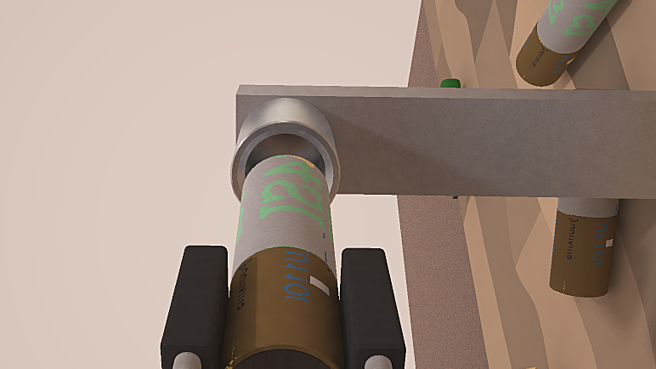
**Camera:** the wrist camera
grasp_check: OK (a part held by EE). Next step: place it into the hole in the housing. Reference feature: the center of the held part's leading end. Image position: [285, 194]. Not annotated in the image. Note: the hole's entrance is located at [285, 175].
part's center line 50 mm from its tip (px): [283, 333]
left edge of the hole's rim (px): [244, 174]
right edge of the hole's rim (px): [326, 175]
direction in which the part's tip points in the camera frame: [0.01, -0.47, 0.88]
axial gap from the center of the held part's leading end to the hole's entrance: 15.1 mm
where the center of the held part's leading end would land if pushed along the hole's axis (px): [285, 175]
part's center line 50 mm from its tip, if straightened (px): [284, 288]
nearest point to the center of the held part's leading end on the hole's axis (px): [284, 194]

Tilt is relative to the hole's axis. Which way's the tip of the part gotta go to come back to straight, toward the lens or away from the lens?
Away

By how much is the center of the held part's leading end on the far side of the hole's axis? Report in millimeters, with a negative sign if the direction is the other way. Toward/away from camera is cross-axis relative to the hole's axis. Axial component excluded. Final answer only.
0.0

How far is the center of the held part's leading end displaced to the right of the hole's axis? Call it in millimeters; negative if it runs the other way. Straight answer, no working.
0.1
